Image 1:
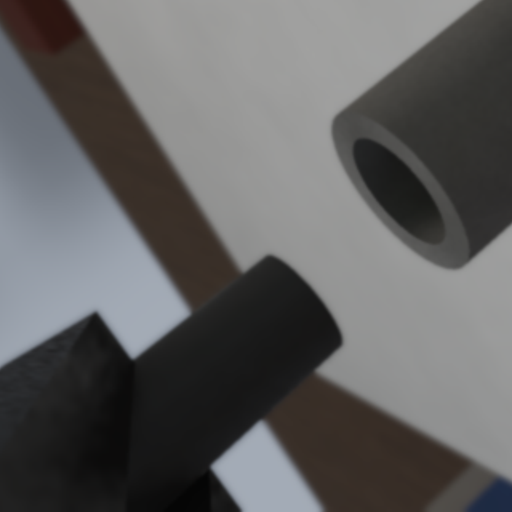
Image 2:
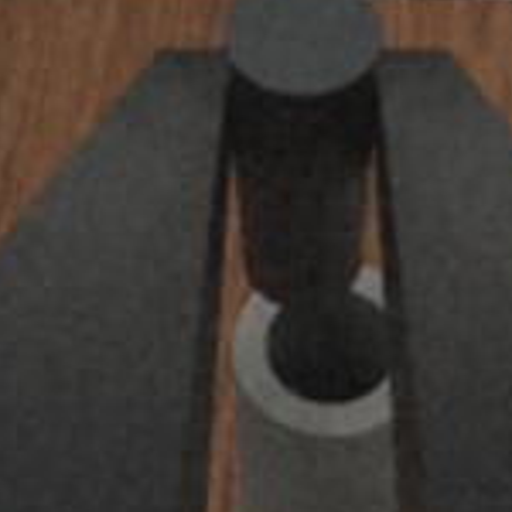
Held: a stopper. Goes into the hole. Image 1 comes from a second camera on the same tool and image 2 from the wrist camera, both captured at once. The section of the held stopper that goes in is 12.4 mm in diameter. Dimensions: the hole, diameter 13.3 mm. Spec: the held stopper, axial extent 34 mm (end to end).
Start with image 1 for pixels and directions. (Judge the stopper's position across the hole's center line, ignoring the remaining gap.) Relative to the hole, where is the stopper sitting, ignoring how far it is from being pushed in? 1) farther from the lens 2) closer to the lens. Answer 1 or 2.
1

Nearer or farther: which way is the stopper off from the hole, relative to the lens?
Farther
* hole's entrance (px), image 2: [330, 344]
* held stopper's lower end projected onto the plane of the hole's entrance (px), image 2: [302, 335]
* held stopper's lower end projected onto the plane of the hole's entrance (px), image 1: [406, 213]
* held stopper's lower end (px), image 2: [302, 257]
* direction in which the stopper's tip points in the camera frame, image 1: [0.73, -0.58, 0.35]
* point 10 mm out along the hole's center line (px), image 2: [331, 290]
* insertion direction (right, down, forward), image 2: [0.00, 0.69, 0.72]

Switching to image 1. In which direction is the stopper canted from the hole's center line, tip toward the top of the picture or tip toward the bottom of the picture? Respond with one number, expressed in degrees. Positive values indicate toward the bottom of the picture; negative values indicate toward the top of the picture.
0

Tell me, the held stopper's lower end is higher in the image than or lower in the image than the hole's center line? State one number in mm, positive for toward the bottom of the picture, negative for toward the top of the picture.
2.2

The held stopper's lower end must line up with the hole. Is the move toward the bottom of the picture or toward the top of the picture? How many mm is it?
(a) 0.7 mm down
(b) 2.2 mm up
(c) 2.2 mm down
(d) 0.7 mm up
b
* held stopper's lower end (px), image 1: [303, 301]
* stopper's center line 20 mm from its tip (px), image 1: [142, 437]
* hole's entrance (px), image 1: [398, 191]
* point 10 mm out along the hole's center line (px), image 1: [324, 253]
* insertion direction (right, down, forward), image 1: [0.73, -0.58, 0.35]
